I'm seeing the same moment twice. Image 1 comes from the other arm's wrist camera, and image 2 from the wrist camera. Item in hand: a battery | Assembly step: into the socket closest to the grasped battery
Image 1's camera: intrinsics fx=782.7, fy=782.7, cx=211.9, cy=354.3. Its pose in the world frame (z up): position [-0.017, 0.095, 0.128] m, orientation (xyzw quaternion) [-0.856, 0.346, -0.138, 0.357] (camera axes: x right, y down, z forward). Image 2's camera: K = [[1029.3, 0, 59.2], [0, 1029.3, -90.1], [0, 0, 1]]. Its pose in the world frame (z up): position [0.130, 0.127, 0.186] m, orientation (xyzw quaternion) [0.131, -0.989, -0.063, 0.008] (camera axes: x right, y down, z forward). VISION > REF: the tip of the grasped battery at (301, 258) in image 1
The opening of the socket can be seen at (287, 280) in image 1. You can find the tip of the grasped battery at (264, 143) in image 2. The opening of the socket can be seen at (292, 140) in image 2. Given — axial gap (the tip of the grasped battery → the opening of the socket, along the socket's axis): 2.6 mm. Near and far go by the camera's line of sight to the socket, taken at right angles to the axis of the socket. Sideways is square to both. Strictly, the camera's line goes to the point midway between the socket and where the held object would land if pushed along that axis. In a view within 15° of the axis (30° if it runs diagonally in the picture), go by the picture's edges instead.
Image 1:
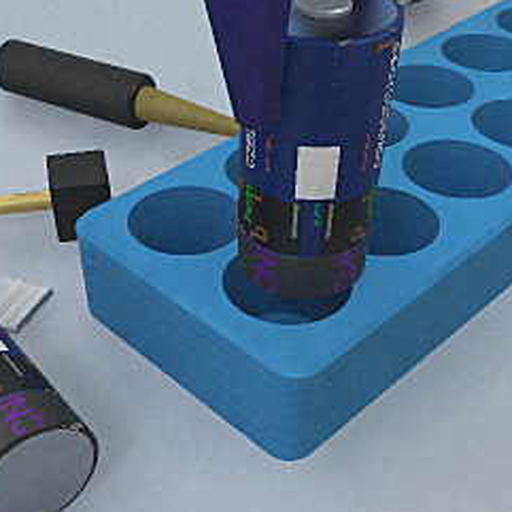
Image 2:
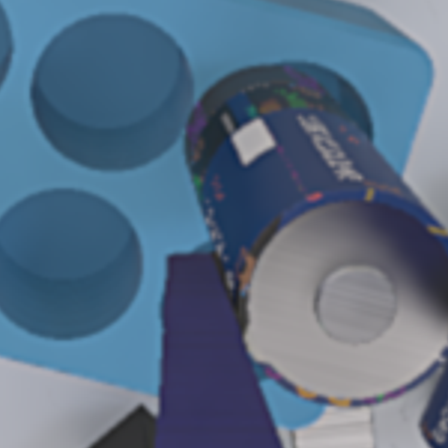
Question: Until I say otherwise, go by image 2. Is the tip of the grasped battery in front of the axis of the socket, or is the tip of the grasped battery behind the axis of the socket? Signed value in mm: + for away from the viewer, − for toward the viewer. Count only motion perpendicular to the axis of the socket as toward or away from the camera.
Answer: -3

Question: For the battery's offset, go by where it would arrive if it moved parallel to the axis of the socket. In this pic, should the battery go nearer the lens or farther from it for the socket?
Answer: Farther

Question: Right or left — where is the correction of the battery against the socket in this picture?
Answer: Right

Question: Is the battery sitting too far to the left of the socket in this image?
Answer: Yes

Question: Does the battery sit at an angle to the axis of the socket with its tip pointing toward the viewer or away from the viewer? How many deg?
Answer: 0°
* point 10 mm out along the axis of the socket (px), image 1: (290, 240)
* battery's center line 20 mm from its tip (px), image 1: (308, 172)
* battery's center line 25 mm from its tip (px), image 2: (301, 208)
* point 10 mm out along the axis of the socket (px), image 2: (307, 163)
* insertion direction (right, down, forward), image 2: [0.00, -0.13, 0.99]
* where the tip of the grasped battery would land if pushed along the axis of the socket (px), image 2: (261, 137)
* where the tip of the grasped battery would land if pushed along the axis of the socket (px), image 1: (300, 268)

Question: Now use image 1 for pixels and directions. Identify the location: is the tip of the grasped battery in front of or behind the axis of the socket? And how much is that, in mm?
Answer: behind, 4 mm

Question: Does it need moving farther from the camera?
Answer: No.
